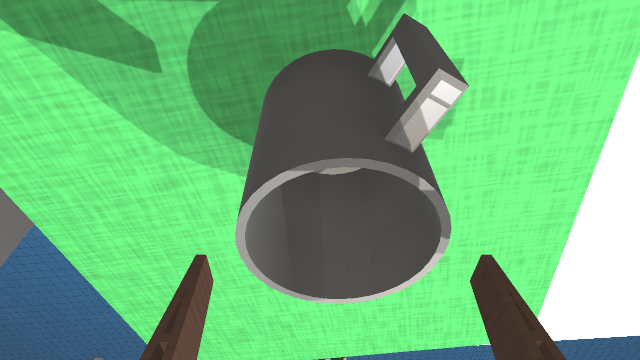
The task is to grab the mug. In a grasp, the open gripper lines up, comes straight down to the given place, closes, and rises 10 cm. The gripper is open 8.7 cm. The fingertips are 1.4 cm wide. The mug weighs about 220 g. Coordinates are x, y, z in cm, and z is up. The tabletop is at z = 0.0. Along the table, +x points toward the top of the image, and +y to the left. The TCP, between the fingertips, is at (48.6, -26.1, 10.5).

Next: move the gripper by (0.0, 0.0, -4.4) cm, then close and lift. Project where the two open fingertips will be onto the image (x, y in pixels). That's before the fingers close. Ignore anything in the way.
(234, 182) and (441, 183)

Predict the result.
It's held firmly, and lifts cleanly.

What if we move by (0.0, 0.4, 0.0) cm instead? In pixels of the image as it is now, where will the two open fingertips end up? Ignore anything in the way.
(197, 268) and (462, 268)

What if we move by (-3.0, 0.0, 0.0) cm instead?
(225, 318) and (454, 317)
